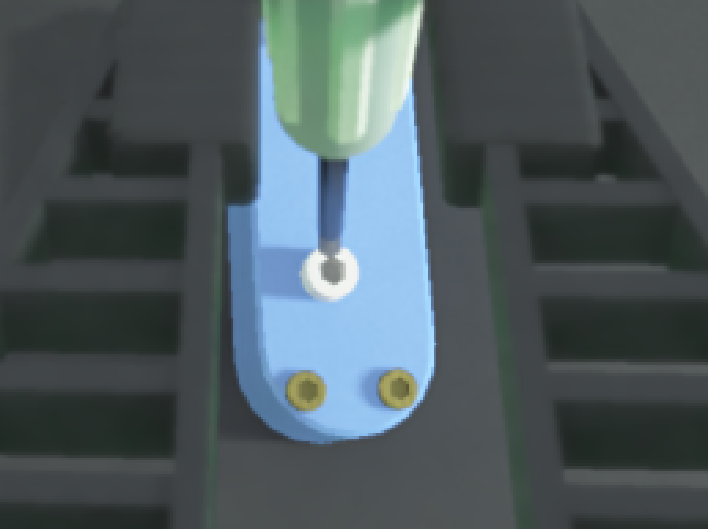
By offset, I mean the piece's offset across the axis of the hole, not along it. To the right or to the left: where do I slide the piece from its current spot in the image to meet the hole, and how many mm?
To the right, 1.6 mm
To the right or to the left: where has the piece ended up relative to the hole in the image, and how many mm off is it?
To the left, 1.6 mm
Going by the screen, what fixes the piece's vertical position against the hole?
Bring it lower
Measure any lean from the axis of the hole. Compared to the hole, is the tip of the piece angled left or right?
Right.
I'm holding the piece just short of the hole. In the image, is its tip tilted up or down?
Down
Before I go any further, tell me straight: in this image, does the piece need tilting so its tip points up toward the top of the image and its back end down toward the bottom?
Yes
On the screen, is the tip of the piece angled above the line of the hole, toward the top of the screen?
No
